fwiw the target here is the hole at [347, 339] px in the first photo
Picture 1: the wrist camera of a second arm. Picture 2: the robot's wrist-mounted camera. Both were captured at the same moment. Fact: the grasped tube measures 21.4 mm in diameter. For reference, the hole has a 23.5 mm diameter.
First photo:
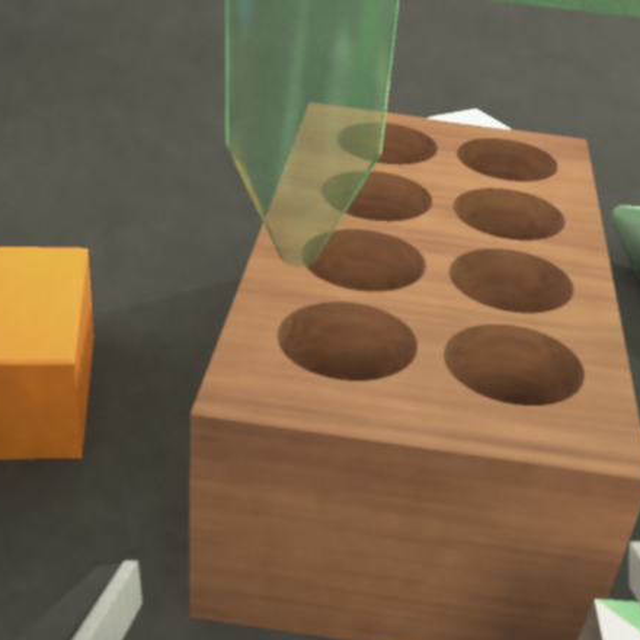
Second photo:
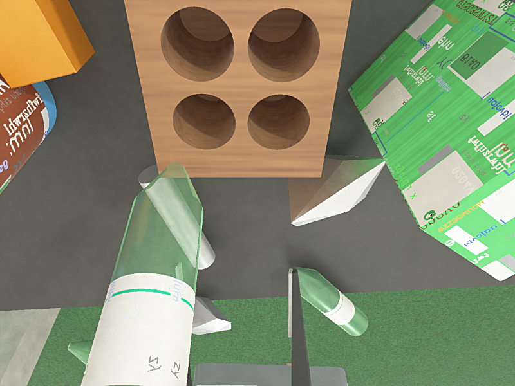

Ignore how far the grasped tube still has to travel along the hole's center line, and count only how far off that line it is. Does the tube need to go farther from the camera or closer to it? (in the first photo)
Farther from the camera, by 6.5 mm.

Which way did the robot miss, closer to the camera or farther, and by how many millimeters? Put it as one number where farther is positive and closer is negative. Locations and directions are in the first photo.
-6.5 mm

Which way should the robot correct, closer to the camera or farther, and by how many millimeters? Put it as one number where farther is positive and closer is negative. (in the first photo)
+6.5 mm

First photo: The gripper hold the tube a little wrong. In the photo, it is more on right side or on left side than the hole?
Left side

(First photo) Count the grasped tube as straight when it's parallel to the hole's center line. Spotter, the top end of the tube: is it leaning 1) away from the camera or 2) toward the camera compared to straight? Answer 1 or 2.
2

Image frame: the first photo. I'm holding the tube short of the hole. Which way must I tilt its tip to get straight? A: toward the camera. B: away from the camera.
A

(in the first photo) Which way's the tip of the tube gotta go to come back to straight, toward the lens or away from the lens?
Toward
